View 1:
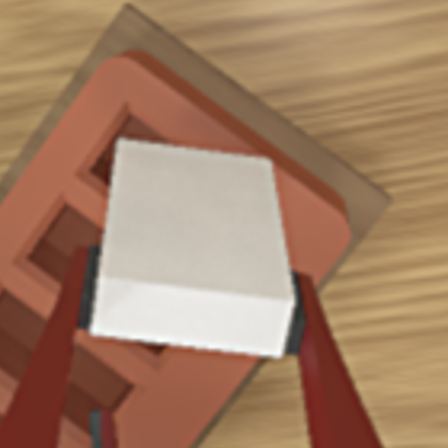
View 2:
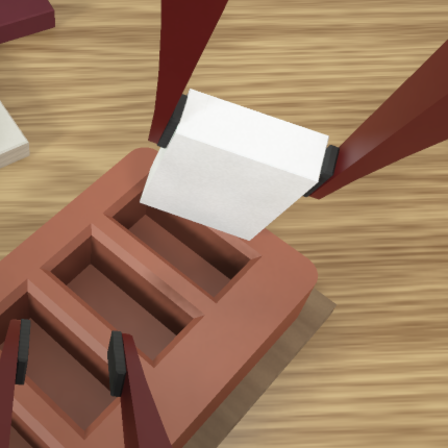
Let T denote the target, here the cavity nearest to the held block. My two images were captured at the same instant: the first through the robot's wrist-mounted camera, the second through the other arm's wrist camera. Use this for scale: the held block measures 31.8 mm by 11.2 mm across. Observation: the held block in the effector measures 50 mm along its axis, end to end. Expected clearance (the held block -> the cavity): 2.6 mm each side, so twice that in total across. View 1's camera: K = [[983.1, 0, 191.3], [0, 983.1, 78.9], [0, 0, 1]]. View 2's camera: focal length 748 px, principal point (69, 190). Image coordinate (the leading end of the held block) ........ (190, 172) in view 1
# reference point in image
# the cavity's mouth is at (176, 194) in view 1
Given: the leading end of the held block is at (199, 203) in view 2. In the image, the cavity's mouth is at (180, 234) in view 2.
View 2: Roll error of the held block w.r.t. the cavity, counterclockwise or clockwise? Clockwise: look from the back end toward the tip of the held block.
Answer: Counterclockwise
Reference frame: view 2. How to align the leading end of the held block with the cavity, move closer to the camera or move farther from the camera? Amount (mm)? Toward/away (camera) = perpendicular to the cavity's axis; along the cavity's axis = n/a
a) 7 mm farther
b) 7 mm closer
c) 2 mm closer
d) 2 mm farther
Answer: b
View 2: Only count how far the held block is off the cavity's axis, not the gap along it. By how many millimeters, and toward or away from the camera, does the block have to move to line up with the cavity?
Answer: 7 mm toward the camera.
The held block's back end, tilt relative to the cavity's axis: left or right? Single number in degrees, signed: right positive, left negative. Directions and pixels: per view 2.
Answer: 9
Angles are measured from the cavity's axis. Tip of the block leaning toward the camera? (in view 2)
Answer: No
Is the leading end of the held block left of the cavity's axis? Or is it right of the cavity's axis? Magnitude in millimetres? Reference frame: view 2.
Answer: Right, 3 mm
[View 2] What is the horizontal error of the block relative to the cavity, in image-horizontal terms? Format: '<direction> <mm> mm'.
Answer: right 3 mm
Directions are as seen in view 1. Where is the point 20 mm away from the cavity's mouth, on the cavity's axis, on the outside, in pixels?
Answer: (162, 217)
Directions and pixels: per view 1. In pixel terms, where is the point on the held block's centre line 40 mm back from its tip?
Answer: (191, 284)
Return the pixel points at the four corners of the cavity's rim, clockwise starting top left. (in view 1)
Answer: (128, 113), (267, 215), (222, 274), (85, 173)
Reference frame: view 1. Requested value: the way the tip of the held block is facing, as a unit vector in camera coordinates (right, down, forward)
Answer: [-0.01, -0.39, 0.92]
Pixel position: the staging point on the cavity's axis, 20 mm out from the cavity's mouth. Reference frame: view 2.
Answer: (189, 192)
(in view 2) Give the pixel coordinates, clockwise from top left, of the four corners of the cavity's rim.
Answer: (112, 213), (150, 180), (252, 255), (214, 294)
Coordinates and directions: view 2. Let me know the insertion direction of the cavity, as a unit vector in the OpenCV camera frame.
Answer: [0.01, 0.59, 0.81]
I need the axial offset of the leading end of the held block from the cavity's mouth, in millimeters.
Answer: 7 mm
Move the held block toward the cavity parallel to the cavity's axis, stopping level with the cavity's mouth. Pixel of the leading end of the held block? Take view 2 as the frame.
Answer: (196, 217)
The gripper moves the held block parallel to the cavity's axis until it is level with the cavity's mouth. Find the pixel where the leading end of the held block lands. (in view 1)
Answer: (194, 165)
